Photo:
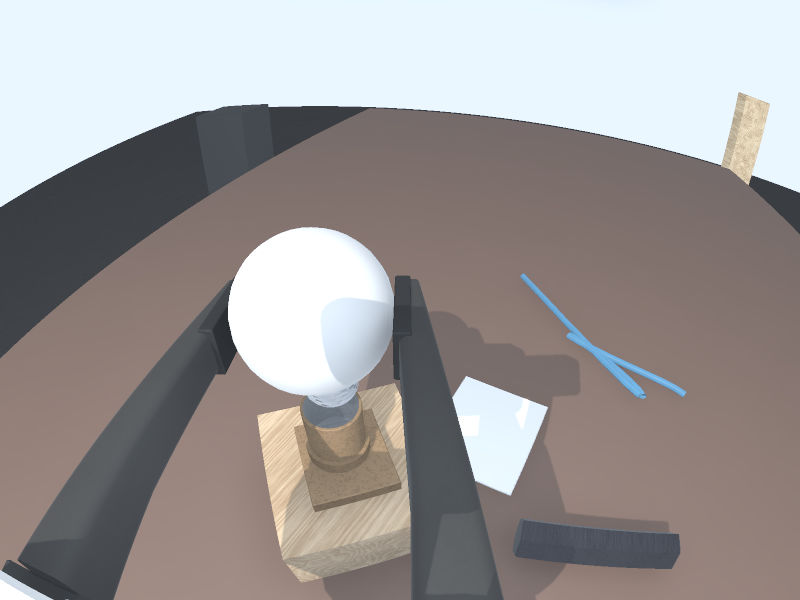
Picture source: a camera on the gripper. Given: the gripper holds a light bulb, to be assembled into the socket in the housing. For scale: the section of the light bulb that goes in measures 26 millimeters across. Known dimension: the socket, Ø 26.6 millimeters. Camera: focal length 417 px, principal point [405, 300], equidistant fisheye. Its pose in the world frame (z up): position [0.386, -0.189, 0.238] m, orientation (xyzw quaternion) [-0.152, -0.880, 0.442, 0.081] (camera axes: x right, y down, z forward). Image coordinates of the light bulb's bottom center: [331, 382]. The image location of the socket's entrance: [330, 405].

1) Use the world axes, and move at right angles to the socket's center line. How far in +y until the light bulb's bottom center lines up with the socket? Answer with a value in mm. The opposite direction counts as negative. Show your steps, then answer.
Move right ≈ -2.2 mm, along [-1.00, 0.09, 0.00]
Move away from the camera ≈ -4.2 mm, along [-0.09, -1.00, 0.00]
y: -2.2 × 0.09 + -4.2 × -1.0 = 4.0 mm
So: 4.0

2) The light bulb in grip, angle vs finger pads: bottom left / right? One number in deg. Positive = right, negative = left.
-2

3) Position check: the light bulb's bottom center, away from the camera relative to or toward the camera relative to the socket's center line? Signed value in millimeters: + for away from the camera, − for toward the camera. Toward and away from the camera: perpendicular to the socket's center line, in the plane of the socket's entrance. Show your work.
Bottom at [331, 382], socket at [330, 405]
Gap along the axis ≈ 10.9 mm
Pushed straight in, it lands at [334, 397]
Its miss has a component of 6.9 px away from the camera
Scale that way ≈ 1.62 px/mm
Offset = 6.9 / 1.62 = 4.3 mm
So: 4.3

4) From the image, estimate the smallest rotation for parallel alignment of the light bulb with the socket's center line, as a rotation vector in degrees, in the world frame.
[18, -5, 0]

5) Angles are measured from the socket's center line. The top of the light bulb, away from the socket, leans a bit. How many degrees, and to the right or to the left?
3° to the left

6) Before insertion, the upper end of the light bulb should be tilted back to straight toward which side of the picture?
Right

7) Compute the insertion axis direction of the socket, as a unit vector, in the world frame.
[0.00, 0.00, -1.00]

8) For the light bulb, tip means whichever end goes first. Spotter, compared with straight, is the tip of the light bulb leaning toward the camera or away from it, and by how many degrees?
Away from the camera, 19°

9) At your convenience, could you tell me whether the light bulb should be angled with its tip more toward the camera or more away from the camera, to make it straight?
Toward
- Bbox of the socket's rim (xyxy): [302, 384, 358, 428]
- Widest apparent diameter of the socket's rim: 57 px
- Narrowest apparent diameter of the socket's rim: 43 px
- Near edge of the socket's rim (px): [334, 427]
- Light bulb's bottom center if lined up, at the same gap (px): [327, 390]
